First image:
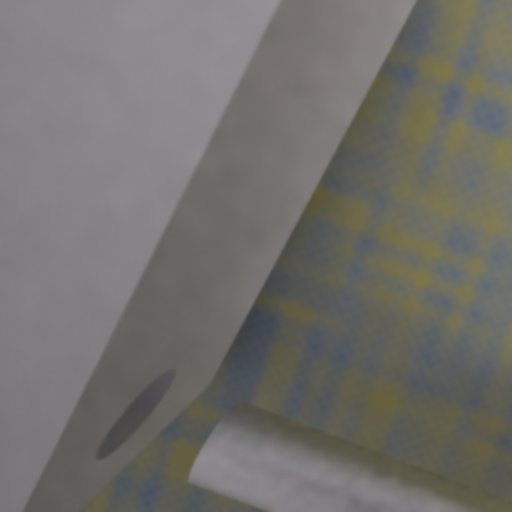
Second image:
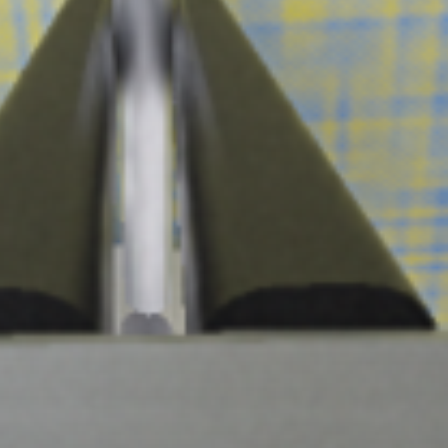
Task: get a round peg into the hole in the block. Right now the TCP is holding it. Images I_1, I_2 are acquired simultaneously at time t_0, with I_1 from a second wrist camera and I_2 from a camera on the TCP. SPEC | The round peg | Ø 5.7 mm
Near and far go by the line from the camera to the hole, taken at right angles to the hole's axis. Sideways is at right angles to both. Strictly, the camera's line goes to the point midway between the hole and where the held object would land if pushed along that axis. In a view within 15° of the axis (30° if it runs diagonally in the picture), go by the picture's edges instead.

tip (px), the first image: (217, 440)
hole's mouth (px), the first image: (138, 412)
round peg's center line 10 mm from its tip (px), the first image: (336, 484)
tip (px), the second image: (148, 293)
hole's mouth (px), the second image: (146, 333)
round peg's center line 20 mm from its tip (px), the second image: (146, 158)
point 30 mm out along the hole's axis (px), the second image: (175, 134)
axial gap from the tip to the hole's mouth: 6.2 mm
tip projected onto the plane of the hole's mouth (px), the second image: (143, 330)
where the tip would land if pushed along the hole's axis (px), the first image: (145, 404)
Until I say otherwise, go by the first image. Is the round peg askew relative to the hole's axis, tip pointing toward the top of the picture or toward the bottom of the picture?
down
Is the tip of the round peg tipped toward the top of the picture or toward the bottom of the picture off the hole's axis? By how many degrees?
5° down
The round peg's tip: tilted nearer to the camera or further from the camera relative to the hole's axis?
further
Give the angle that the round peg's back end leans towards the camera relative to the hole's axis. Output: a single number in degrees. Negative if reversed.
5
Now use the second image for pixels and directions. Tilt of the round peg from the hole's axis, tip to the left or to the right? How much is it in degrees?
7° right
